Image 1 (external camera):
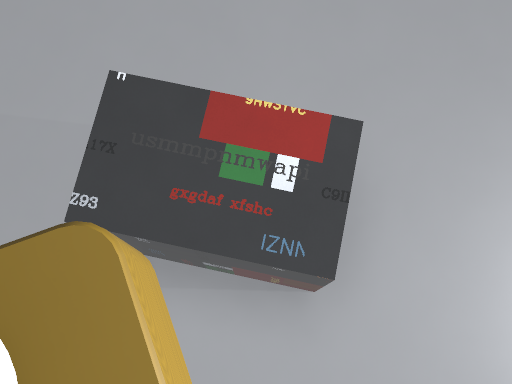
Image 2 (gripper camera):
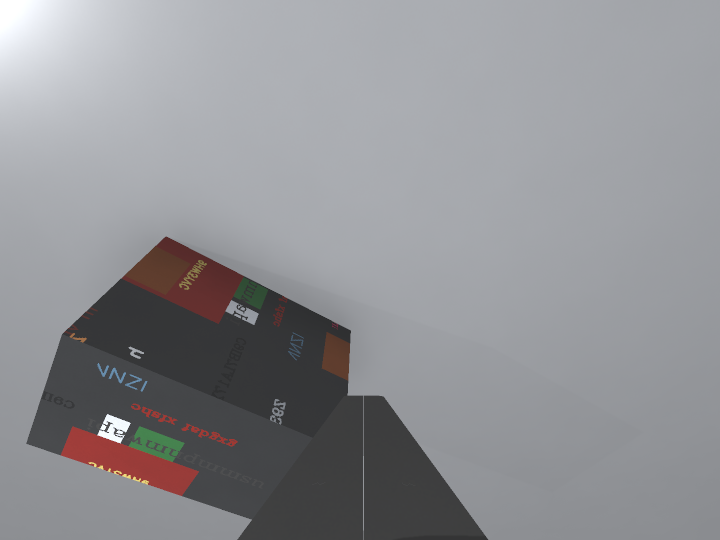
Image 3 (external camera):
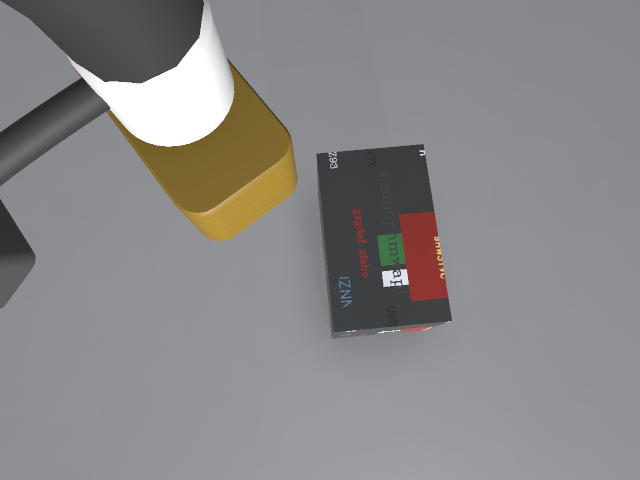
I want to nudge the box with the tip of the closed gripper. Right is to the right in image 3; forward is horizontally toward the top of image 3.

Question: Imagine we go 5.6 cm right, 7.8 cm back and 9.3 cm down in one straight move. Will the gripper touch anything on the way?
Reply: Yes.
